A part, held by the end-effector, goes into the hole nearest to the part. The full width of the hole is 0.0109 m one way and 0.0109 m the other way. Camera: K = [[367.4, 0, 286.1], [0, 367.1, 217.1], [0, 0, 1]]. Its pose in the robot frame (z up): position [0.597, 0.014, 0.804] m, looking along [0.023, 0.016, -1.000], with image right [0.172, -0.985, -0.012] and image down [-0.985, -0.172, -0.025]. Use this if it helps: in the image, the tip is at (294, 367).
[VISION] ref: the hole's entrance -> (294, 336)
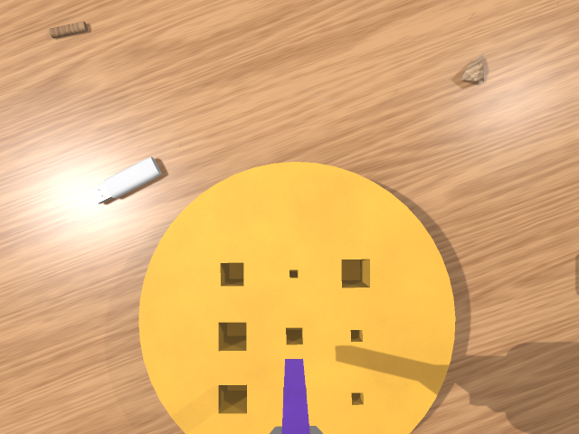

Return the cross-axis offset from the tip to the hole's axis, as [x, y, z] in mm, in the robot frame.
[3.4, 0.0, 0.0]
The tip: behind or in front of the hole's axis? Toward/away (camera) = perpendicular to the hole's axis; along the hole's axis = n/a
behind
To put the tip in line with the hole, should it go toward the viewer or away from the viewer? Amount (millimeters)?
toward, 3.3 mm
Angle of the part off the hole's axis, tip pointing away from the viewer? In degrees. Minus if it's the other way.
0
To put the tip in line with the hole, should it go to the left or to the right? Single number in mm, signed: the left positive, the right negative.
-0.6
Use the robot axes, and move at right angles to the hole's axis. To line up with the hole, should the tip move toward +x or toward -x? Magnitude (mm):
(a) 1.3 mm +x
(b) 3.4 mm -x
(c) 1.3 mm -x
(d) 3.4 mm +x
d
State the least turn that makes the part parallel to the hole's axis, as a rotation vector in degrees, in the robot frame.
[0, 0, 0]
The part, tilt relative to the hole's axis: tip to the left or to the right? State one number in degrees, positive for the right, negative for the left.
0
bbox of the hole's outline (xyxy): [286, 327, 302, 344]
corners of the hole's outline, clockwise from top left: (286, 327), (302, 327), (302, 344), (286, 344)
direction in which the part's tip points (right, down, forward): [0.01, 0.03, 1.00]
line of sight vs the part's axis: 21°
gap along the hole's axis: 44.4 mm
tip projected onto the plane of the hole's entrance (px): (293, 341)
